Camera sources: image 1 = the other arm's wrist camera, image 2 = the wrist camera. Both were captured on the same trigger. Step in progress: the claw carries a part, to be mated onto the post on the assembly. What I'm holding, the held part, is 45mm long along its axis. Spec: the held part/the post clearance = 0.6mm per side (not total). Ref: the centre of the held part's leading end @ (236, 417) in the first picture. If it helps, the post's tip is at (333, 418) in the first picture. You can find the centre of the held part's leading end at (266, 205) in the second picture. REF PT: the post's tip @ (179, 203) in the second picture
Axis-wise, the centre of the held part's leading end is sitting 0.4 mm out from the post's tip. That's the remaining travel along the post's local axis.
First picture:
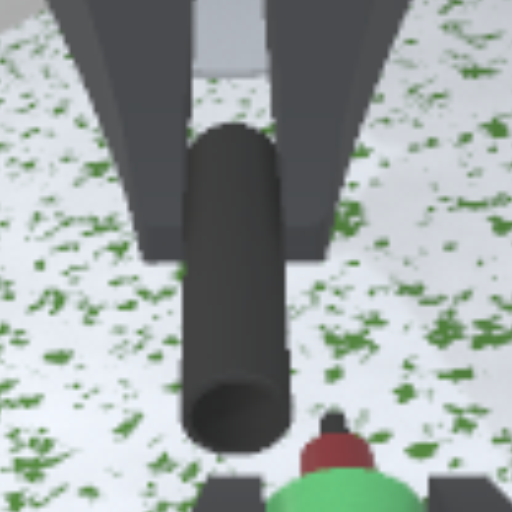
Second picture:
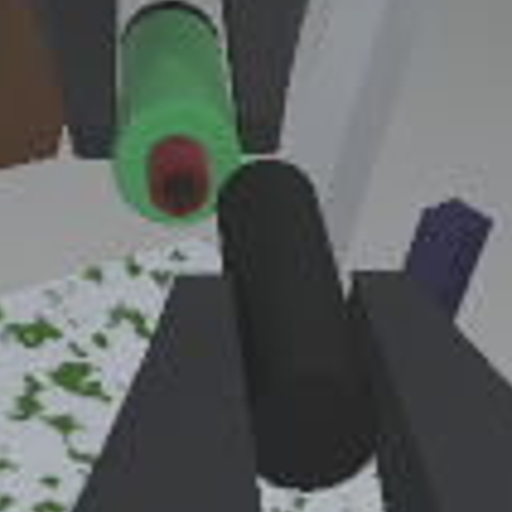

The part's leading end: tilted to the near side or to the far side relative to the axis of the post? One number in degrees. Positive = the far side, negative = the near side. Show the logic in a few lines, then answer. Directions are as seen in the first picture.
Leading end at (236, 417)
30 mm back along its center line: (233, 234)
If it were straight, that would be at (232, 222)
The difference has a component of 12.6 px to the far side
At about 7.25 px/mm, that's 12.6 / 7.25 = 1.7 mm
Its rear end leans asin(1.7 / 30) = 3° that way, so its leading end points to the near side
So: -3

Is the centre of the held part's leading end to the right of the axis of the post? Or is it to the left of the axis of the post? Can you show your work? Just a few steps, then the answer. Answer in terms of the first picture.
Leading end at (236, 417), post at (333, 418)
Gap along the axis ≈ 0.4 mm
Pushed straight on, it lands at (236, 420)
Its miss has a component of 97.1 px left
Scale that way ≈ 10.52 px/mm
Offset = 97.1 / 10.52 = 9.2 mm
So: left
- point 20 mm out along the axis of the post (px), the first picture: (322, 281)
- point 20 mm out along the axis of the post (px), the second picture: (184, 276)
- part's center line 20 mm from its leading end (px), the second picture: (283, 289)
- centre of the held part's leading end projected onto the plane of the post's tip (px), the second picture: (266, 203)
